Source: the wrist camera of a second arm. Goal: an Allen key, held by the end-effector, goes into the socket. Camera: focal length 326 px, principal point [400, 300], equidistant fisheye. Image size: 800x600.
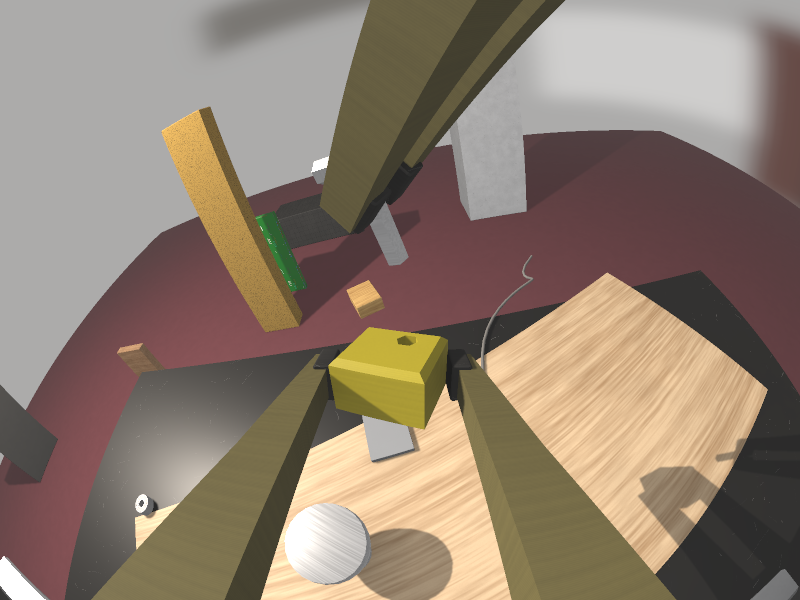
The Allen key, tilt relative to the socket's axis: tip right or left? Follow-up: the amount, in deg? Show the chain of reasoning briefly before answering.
Tip at [398, 259]
10 mm back along its center line: [385, 231]
If it were straight, that would be at [396, 225]
The difference has a component of 10.7 px left
At about 3.61 px/mm, that's 10.7 / 3.61 = 3.0 mm
Its rear end leans asin(3.0 / 10) = 17° that way, so its tip points right
Answer: right, 17°

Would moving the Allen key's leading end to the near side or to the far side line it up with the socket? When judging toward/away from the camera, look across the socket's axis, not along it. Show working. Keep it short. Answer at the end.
Tip at [398, 259], socket at [407, 340]
Gap along the axis ≈ 28.6 mm
Pushed straight in, it lands at [402, 346]
Its miss has a component of 6.0 px to the near side
Scale that way ≈ 1.46 px/mm
Offset = 6.0 / 1.46 = 4.1 mm
Answer: far side

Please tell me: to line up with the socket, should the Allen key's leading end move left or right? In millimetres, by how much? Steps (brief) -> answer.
Tip at [398, 259], socket at [407, 340]
Gap along the axis ≈ 28.6 mm
Pushed straight in, it lands at [402, 346]
Its miss has a component of 5.4 px left
Scale that way ≈ 3.07 px/mm
Offset = 5.4 / 3.07 = 1.8 mm
Answer: right, 1.8 mm

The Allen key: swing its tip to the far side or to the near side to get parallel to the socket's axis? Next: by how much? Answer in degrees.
near side, 21°

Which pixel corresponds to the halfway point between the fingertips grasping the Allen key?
[363, 197]

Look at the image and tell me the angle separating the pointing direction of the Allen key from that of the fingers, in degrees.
51°

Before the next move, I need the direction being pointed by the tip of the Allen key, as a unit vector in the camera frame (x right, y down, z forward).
[0.33, 0.70, 0.63]

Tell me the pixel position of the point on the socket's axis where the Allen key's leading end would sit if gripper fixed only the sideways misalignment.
[403, 255]
